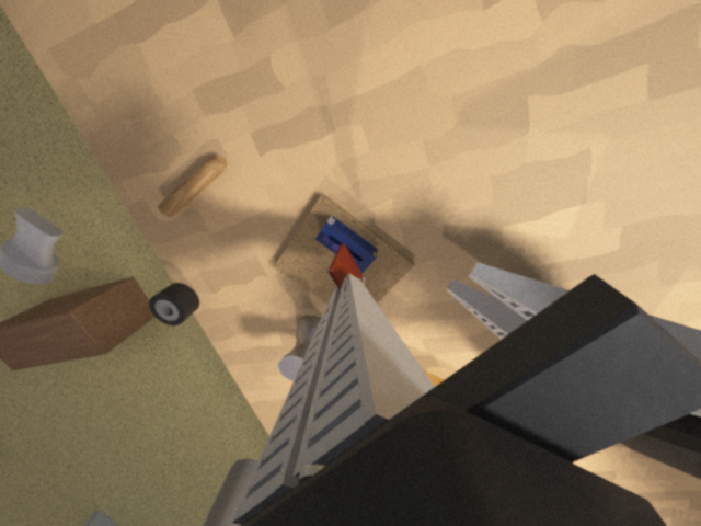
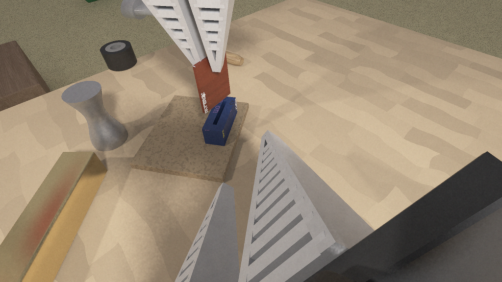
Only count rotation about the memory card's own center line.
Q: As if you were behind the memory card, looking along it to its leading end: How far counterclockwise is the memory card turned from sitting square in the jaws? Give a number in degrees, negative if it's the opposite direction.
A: -24
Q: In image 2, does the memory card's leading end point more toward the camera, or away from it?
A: away
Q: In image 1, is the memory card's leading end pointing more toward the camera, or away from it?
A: away
